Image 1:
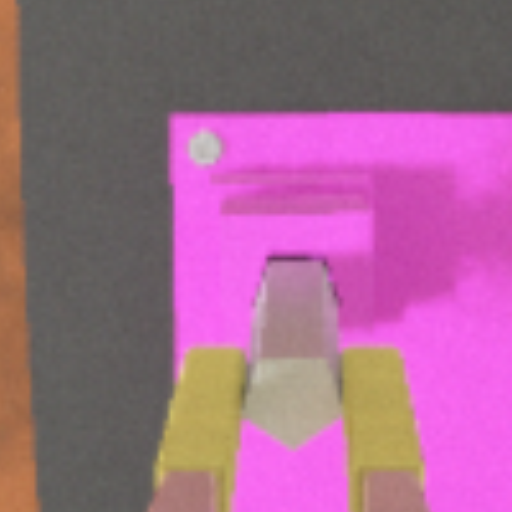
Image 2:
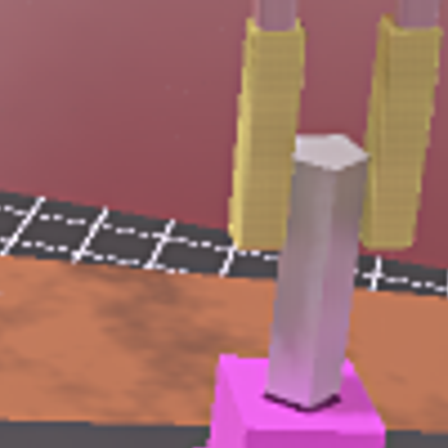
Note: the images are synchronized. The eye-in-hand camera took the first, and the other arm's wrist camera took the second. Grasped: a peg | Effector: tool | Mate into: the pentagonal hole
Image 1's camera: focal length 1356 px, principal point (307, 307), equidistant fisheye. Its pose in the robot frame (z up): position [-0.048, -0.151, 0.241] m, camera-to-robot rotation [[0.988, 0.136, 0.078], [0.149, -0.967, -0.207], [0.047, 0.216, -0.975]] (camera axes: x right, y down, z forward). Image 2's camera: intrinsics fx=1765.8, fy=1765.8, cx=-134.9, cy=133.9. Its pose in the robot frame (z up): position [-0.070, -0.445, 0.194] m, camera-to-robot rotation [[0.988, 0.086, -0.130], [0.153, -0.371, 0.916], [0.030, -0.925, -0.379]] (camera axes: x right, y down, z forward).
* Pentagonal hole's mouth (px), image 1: (296, 291)
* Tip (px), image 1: (295, 295)
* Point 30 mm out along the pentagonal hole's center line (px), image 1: (306, 341)
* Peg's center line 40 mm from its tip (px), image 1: (292, 393)
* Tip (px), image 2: (300, 384)
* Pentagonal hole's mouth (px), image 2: (299, 393)
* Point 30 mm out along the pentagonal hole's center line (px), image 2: (323, 224)
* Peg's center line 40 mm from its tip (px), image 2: (324, 163)
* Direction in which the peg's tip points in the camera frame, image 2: [0.02, 0.89, 0.45]
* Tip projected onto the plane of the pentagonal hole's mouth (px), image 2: (298, 394)
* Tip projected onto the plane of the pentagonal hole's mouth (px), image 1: (295, 293)
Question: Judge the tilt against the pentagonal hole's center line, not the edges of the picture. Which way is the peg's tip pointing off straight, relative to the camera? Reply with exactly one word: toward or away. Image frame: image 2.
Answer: away
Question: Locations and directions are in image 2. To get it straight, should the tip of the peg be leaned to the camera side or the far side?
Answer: Lean it 5° to the camera side.
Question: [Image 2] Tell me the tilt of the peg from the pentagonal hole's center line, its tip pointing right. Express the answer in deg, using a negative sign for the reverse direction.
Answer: 1
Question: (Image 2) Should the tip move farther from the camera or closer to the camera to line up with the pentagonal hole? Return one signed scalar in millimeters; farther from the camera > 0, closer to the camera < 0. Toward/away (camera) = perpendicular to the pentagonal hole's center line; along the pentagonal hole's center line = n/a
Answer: 0
